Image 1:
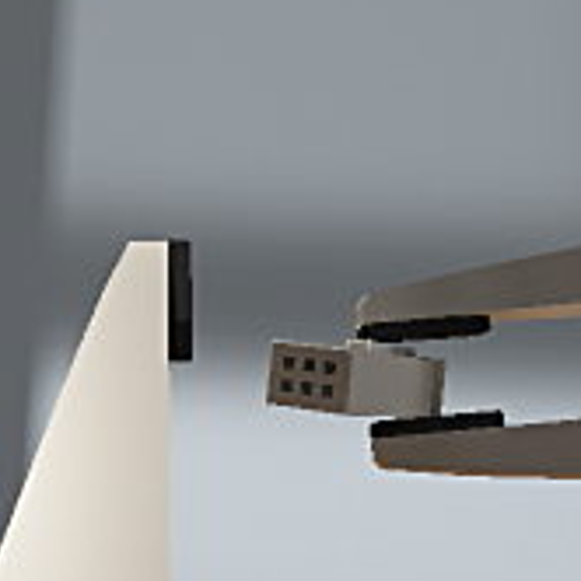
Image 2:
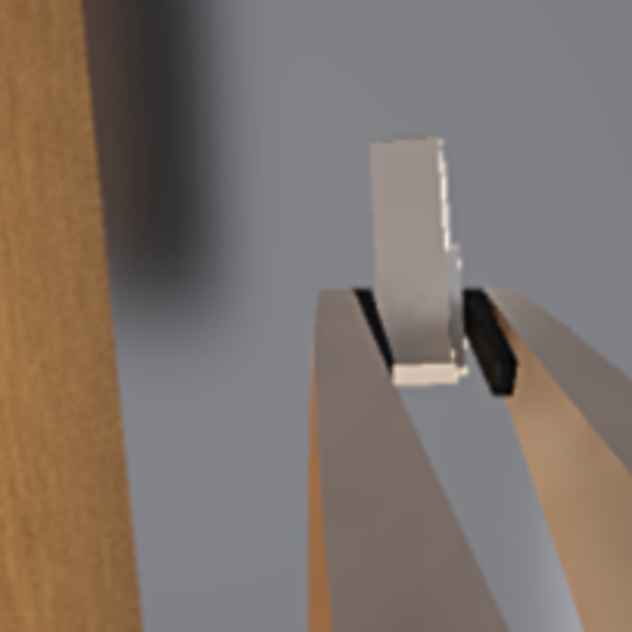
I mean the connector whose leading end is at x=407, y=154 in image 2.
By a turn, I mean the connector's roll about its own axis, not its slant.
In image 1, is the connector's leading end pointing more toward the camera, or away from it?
toward
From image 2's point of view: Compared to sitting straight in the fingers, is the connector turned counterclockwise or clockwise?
counterclockwise
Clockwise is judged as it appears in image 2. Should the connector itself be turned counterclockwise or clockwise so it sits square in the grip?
clockwise
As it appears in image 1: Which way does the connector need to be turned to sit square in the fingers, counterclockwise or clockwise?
counterclockwise
